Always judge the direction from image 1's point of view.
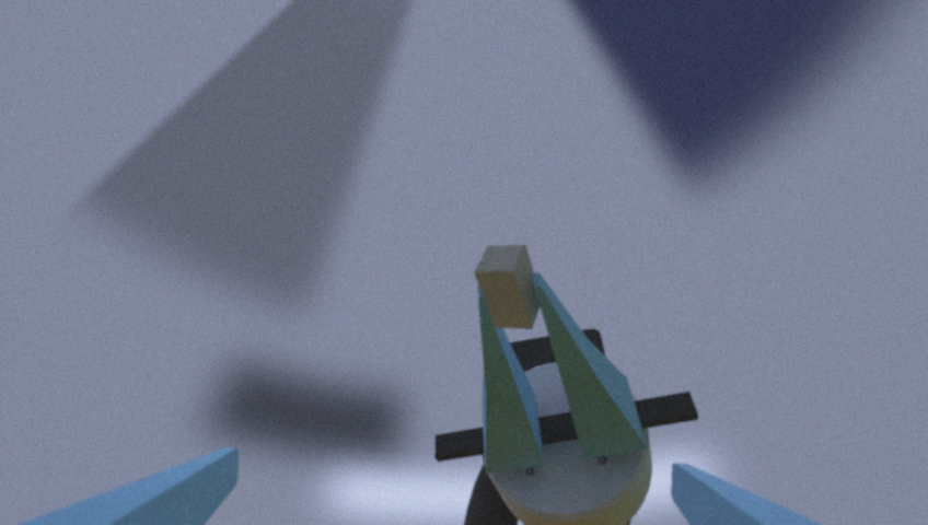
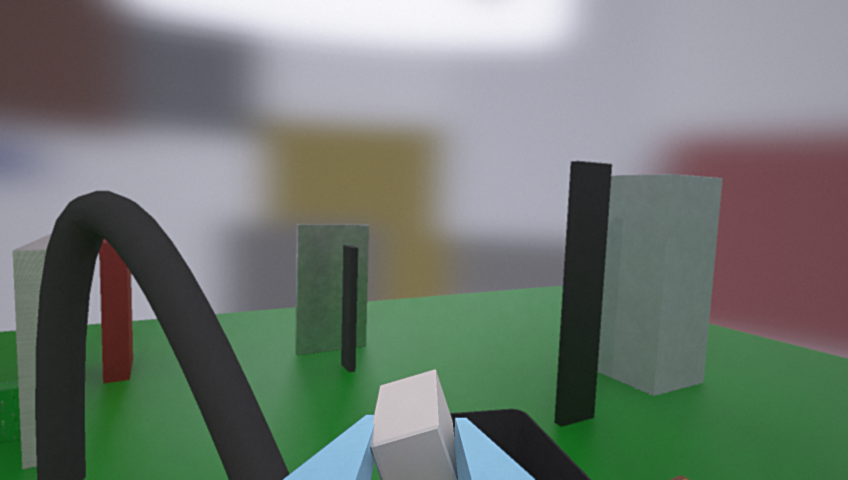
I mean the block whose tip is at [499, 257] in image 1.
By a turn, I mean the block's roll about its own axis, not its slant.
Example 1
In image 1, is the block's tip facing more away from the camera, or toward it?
toward
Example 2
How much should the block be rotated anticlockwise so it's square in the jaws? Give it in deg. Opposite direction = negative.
19
